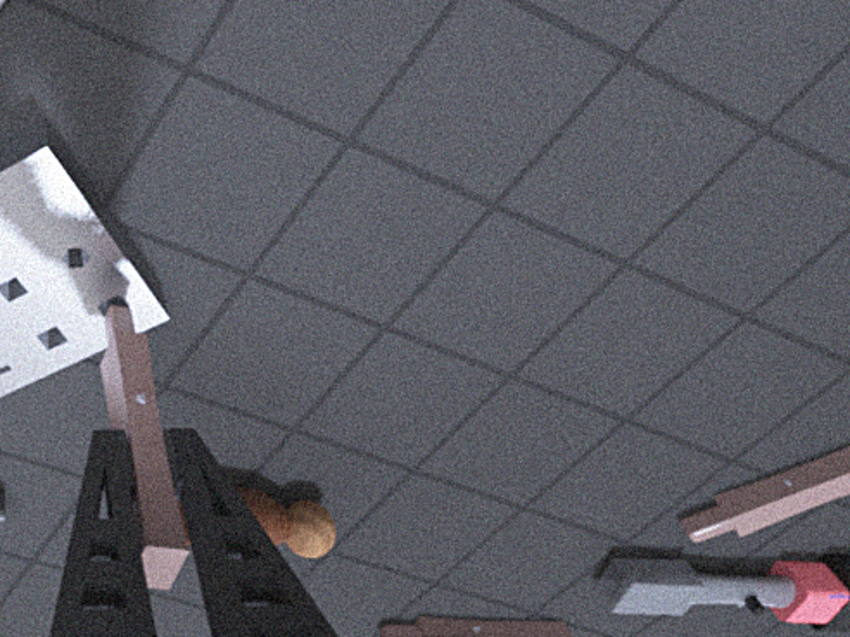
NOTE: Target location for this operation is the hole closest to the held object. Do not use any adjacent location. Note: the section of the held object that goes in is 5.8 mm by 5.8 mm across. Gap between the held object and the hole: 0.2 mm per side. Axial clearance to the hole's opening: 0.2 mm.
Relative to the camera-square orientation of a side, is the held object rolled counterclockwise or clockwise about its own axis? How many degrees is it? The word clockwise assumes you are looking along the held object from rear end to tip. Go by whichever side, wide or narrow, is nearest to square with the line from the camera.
clockwise, 22°

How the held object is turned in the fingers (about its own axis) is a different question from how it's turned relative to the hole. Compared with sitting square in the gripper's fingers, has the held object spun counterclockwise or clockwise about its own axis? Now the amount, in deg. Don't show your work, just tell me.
clockwise, 12°

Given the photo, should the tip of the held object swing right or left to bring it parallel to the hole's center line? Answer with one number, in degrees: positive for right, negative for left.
0

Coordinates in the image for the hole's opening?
x=114, y=308

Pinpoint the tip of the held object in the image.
x=117, y=313

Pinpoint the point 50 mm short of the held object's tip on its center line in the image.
x=146, y=498

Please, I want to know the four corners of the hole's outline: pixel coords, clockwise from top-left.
x=96, y=305, x=119, y=294, x=132, y=311, x=109, y=322

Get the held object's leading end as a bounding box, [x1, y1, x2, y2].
[105, 304, 129, 322]

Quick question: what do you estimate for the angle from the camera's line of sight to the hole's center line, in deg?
41°

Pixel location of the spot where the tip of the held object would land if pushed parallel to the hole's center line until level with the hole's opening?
x=117, y=312

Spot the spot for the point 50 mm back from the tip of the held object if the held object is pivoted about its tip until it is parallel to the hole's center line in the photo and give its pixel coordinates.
x=143, y=495
